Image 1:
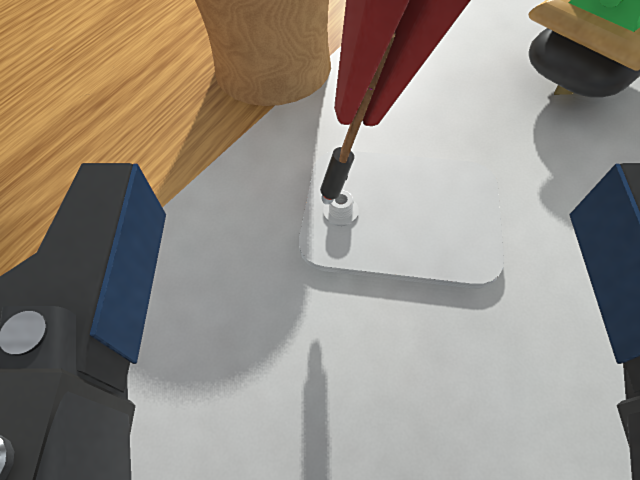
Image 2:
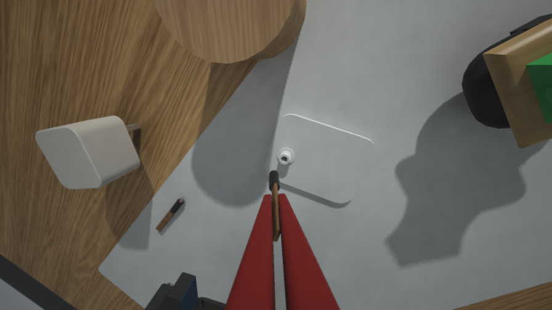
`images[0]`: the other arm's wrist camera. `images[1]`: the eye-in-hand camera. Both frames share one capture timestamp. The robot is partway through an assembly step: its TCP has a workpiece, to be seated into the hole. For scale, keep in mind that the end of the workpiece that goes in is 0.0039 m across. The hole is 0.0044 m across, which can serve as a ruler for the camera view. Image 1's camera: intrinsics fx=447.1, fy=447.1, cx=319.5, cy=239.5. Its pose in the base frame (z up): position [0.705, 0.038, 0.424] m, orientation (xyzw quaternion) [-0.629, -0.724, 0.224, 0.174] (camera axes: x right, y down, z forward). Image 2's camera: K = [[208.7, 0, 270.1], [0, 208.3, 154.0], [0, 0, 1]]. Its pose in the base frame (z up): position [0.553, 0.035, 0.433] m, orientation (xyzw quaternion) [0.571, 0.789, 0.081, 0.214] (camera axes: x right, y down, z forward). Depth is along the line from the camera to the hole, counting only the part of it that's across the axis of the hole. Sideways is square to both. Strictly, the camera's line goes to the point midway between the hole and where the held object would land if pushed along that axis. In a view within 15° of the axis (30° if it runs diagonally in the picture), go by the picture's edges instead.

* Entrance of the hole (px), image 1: (341, 199)
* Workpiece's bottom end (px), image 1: (326, 201)
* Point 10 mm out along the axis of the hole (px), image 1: (341, 179)
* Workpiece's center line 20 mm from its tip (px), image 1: (343, 155)
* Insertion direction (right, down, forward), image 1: [0.03, 0.54, 0.84]
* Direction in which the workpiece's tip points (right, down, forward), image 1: [-0.22, 0.56, 0.80]
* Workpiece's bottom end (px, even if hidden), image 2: (273, 171)
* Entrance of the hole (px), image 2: (284, 159)
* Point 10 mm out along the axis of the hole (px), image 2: (281, 165)
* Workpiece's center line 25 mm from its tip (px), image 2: (274, 192)
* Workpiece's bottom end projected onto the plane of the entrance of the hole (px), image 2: (276, 166)
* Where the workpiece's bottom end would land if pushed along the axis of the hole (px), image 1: (326, 215)
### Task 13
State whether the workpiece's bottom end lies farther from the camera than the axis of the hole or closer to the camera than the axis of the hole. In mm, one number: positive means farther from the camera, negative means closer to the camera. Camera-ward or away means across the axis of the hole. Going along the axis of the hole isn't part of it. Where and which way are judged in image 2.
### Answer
7.7
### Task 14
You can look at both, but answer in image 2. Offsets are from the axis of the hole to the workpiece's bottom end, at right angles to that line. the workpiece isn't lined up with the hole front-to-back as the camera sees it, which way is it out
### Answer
back, away from the camera
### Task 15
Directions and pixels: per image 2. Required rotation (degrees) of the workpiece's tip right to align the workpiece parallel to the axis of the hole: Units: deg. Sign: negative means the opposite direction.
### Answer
14
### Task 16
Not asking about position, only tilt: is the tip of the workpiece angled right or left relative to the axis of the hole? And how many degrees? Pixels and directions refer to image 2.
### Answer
14 degrees left
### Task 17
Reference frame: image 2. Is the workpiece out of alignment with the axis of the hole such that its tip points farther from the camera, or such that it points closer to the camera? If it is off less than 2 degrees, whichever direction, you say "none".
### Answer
Farther
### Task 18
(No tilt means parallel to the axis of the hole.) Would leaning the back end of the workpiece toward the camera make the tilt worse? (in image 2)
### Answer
Yes
